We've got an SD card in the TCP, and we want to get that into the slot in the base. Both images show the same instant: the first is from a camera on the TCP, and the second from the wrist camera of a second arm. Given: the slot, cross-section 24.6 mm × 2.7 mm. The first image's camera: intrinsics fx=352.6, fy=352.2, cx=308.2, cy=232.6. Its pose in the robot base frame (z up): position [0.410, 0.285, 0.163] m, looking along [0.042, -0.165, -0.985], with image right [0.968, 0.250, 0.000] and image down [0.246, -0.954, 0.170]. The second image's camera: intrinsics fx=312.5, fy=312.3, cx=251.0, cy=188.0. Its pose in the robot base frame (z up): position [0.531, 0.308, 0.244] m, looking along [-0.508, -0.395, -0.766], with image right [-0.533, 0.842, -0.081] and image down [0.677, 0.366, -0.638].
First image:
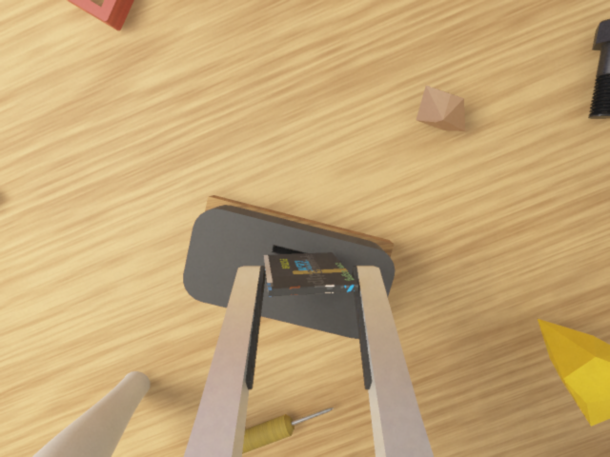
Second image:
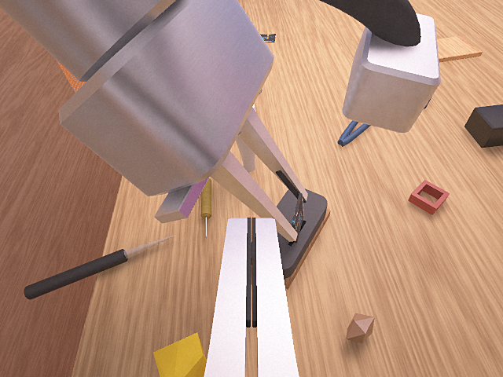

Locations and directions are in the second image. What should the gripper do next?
Swing the SD card's back end 4° right and 9° away from the camera, pivoting on its leading end. Roll it 14° clockwise, as seen from its back end. Move the SD card 1 mm left and 3 mm toward the camera. Then slide it straight in.
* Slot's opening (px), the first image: (306, 257)
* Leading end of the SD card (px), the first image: (298, 256)
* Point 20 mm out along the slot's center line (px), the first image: (306, 272)
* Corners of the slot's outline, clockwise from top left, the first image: (273, 245), (340, 261), (338, 268), (272, 252)
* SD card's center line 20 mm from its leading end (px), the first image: (307, 275)
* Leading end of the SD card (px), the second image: (299, 228)
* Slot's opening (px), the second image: (297, 232)
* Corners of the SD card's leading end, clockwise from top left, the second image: (301, 214), (303, 214), (297, 243), (294, 242)
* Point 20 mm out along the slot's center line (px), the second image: (298, 217)
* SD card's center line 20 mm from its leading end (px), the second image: (297, 216)
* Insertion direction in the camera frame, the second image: [0.08, 0.64, 0.77]
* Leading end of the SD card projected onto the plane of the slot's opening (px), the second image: (299, 229)
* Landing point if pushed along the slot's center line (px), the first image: (298, 255)
